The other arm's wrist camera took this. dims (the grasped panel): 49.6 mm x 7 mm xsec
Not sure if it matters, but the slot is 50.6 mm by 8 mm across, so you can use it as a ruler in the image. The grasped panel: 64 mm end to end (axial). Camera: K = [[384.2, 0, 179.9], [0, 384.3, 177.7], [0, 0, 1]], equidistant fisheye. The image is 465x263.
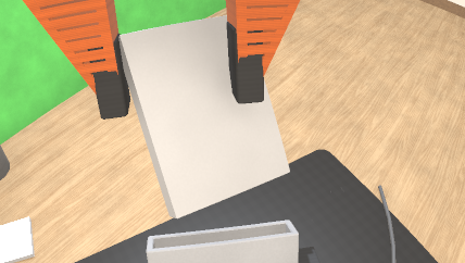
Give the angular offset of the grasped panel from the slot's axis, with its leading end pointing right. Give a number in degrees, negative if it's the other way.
12

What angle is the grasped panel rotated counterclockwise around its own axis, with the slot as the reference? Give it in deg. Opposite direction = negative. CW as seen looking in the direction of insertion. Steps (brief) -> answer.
Across its leading end, its midline runs from [173, 217] to [284, 172]
Matched to the slot, that would run from [168, 212] to [296, 173]
So it's rolled about 23° counterclockwise
Answer: 23

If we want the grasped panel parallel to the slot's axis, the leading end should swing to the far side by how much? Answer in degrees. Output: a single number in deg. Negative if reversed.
9

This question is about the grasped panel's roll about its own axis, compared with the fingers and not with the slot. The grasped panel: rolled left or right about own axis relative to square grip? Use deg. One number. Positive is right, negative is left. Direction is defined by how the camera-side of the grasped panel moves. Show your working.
Across its leading end, its midline runs from [173, 217] to [284, 172]
Square in the fingers, that would run from [168, 213] to [296, 173]
So it's rolled about 22° right
Answer: 22

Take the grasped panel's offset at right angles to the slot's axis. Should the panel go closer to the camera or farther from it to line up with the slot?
Closer

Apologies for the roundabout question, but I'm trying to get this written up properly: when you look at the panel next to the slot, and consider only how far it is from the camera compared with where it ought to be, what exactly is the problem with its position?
It's too far from the camera
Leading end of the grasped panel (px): [233, 193]
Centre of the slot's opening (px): [221, 235]
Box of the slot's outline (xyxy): [152, 222, 291, 248]
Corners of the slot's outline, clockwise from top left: [153, 238], [285, 222], [291, 231], [152, 248]
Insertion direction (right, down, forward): [0.11, 0.94, 0.32]
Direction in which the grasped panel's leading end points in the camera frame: [0.29, 0.95, 0.13]
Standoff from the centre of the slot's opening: 14.0 mm
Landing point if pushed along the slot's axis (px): [235, 227]
